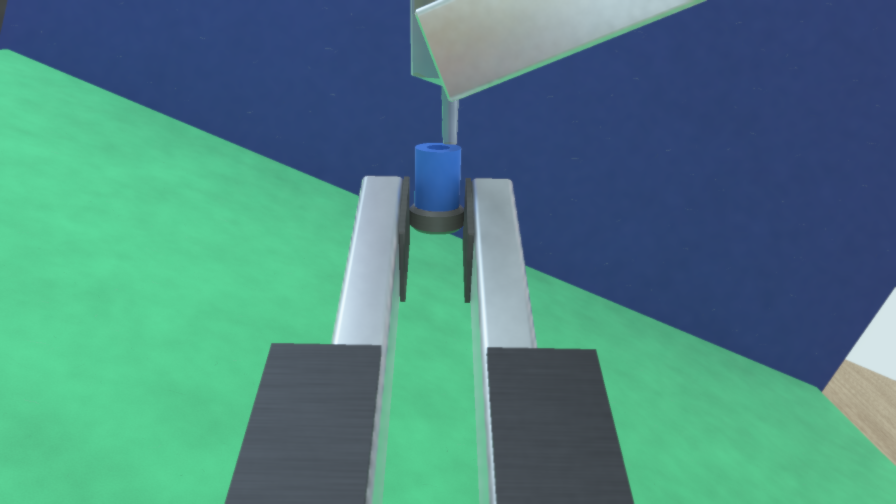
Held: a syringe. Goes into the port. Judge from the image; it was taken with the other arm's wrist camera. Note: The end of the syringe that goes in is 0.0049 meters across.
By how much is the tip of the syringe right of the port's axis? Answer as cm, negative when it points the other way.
0.33
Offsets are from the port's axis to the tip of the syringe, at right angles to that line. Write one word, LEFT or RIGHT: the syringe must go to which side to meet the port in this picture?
LEFT
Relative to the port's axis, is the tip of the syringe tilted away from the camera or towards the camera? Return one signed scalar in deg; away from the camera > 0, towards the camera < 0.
0.0
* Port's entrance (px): (438, 147)
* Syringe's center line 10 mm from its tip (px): (450, 107)
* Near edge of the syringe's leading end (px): (449, 144)
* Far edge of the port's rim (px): (438, 145)
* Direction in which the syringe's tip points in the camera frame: [0.00, 0.94, 0.35]
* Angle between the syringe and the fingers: 68.0°
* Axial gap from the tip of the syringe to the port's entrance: 0.13 cm
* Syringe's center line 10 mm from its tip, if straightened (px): (450, 107)
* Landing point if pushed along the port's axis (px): (449, 147)
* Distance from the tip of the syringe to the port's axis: 0.33 cm
